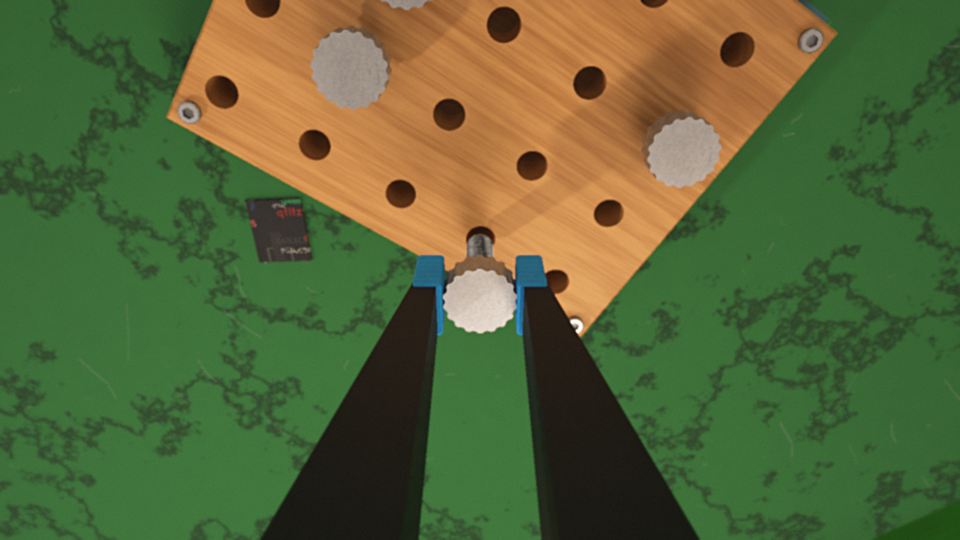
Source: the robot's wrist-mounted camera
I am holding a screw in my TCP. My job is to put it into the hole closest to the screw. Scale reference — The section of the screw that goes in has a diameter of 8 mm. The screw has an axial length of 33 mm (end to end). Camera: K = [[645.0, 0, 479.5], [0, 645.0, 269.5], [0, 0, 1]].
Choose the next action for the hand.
It's lined up and straight, so guide it straight in.
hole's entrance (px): (480,239)
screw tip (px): (479,245)
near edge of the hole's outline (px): (480,226)
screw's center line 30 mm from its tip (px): (480,296)
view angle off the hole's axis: 26°
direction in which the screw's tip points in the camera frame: [0.00, -0.47, 0.88]
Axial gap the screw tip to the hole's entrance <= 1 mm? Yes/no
no
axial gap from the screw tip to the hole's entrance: 0.0041 m
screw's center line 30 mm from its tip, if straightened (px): (480,296)
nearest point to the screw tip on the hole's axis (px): (480,245)
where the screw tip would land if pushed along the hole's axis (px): (479,239)
